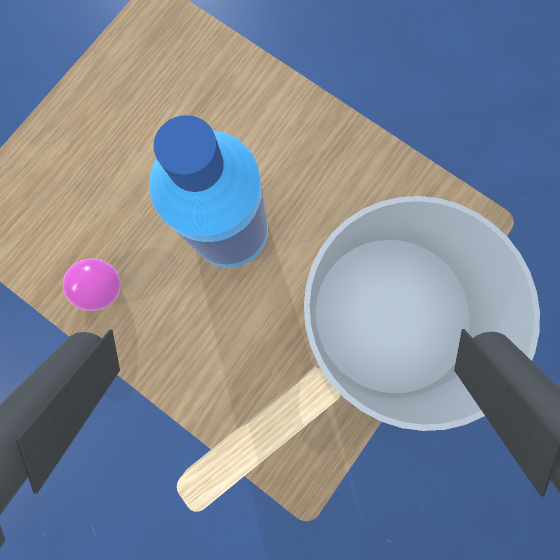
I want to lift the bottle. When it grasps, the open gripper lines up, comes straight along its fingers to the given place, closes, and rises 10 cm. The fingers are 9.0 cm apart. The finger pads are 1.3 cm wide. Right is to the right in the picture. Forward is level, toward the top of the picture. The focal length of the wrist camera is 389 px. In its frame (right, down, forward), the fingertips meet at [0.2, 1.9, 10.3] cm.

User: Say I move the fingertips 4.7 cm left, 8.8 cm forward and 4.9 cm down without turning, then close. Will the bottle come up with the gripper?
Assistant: No.

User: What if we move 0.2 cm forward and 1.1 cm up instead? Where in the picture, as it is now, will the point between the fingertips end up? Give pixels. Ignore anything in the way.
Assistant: [285, 345]

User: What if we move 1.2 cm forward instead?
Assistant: [285, 303]

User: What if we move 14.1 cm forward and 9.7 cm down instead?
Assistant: [285, 89]
